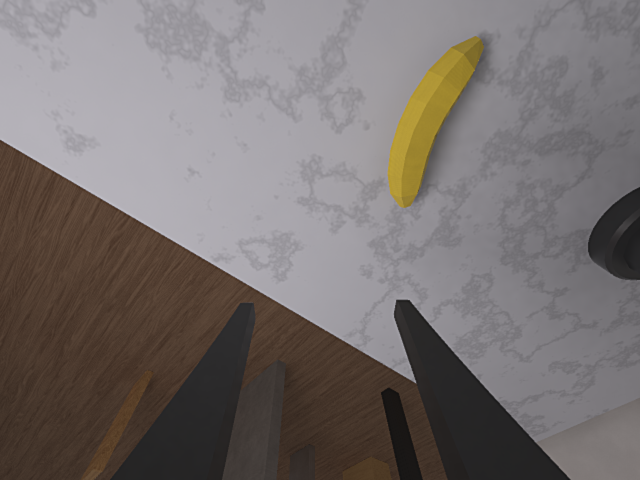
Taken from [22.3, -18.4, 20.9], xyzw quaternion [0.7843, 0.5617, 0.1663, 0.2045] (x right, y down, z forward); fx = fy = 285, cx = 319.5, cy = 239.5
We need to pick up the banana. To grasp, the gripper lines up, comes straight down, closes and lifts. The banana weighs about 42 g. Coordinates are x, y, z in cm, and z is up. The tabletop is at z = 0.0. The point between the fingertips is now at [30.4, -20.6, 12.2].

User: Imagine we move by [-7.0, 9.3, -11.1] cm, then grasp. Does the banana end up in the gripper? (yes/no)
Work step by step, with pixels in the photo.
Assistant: Open fingertips: [381, 49] and [479, 50]
Their height above the table: 1.2 cm
Way in: a finger hits the banana at [479, 56].
Answer: no
